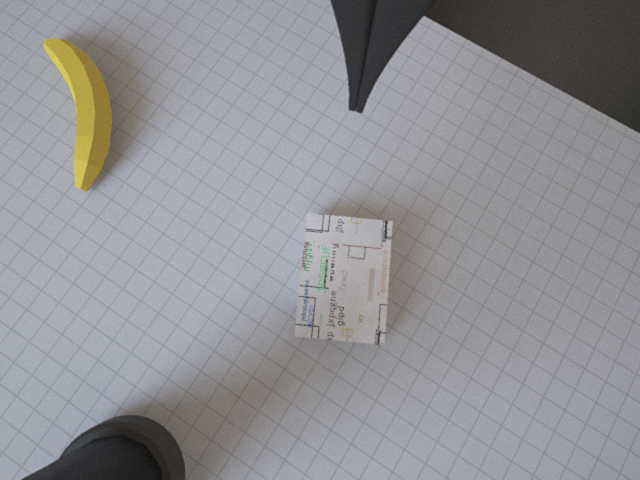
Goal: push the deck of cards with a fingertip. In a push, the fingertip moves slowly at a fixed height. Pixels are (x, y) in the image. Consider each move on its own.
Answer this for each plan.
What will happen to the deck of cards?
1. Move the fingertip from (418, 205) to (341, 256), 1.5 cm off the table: It slides, and turns counterclockwise by about 30° (seen from above).
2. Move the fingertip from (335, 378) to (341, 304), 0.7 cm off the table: It slides along with almost no turn.
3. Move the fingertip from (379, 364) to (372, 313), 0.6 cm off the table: It slides, and turns counterclockwise by about 10° (seen from above).
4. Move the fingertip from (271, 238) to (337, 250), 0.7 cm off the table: It slides, and turns clockwise by about 25° (seen from above).
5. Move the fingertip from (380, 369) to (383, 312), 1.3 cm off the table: It slides, and turns counterclockwise by about 20° (seen from above).
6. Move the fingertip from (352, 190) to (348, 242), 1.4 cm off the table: It slides along with almost no turn.
